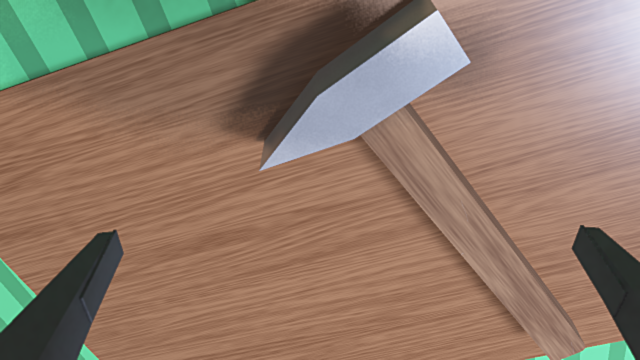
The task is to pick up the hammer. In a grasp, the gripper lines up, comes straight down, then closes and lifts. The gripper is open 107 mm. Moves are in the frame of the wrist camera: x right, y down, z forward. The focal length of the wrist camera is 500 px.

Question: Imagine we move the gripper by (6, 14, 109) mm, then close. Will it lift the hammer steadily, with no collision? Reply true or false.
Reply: false

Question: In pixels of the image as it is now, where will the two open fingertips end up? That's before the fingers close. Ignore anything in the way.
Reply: (229, 242) and (466, 240)

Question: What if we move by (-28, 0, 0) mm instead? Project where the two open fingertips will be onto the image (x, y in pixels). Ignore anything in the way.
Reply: (3, 241) and (458, 236)

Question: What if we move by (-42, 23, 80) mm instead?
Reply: (94, 275) and (365, 272)
